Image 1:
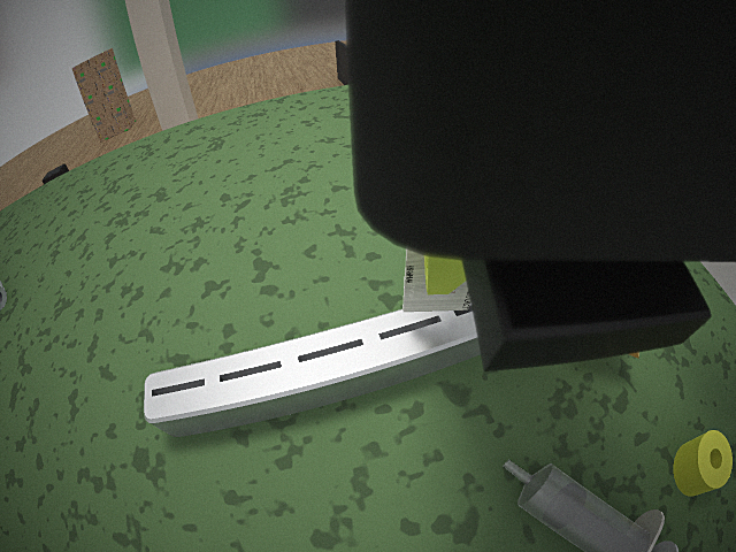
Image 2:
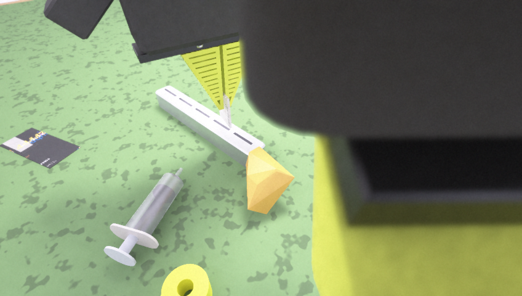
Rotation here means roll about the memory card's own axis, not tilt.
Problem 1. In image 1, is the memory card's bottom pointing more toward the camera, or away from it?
Away
